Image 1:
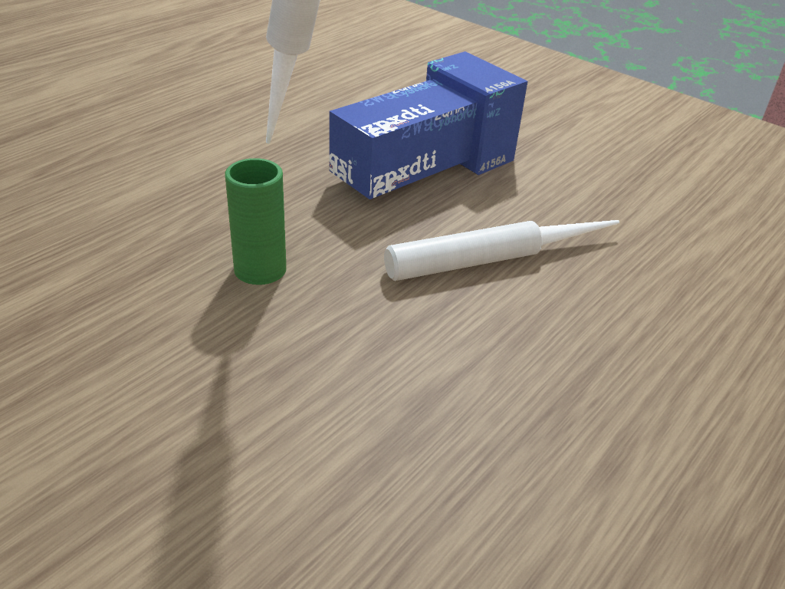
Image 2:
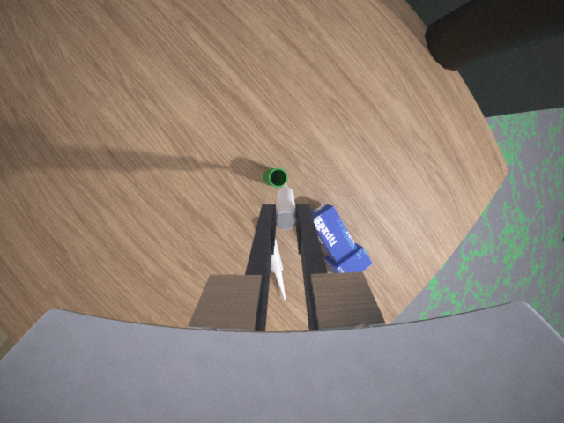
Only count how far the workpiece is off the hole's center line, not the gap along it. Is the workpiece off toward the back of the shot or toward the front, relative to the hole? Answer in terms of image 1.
Toward the back
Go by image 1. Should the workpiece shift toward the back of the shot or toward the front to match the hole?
Toward the front
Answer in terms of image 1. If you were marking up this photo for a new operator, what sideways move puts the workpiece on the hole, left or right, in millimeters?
Left, 4.7 mm
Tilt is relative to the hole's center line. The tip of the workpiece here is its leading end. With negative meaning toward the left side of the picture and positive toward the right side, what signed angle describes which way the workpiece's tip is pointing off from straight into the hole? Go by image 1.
-11°
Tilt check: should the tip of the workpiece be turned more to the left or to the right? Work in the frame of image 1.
right
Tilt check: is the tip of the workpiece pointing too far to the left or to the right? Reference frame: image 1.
left
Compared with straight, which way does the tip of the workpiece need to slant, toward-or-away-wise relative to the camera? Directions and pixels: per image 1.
Toward the camera
